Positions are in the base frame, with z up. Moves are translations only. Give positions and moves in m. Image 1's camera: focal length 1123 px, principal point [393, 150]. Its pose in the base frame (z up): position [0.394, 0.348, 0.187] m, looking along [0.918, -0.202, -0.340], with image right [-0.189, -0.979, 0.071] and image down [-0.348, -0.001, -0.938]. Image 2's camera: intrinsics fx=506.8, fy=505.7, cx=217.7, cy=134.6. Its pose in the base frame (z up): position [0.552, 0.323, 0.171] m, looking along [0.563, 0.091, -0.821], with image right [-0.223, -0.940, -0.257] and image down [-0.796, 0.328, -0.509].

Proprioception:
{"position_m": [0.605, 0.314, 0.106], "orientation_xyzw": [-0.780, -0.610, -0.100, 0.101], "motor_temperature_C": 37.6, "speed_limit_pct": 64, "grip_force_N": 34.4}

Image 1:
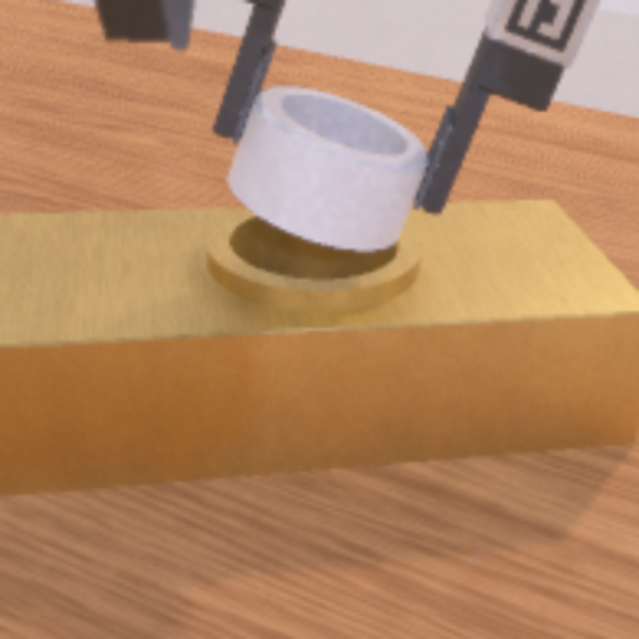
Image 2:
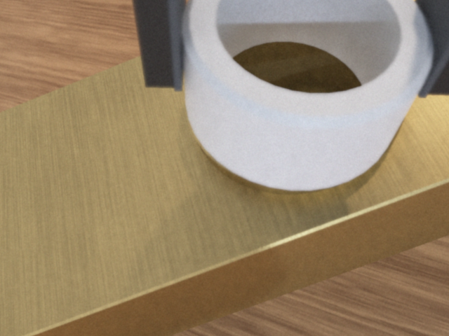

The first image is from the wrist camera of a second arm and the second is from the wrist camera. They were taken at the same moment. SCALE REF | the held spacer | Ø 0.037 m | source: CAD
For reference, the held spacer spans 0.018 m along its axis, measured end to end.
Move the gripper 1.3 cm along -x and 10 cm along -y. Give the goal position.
[0.592, 0.214, 0.106]

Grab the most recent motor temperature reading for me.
37.6 C
